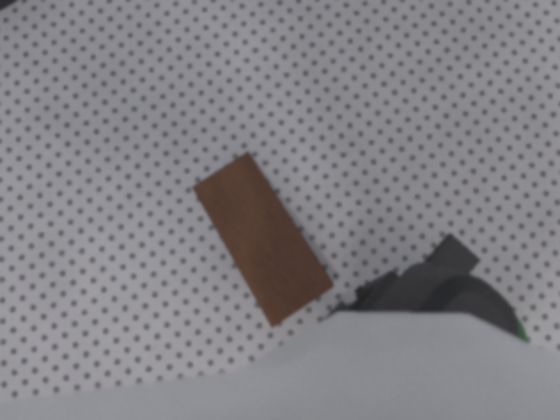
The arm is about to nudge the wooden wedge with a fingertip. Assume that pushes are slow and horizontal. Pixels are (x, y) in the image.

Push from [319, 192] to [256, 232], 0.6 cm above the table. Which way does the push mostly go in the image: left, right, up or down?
left

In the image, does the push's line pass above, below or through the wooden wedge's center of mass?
Above it

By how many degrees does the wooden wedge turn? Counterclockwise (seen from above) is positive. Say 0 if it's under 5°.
30
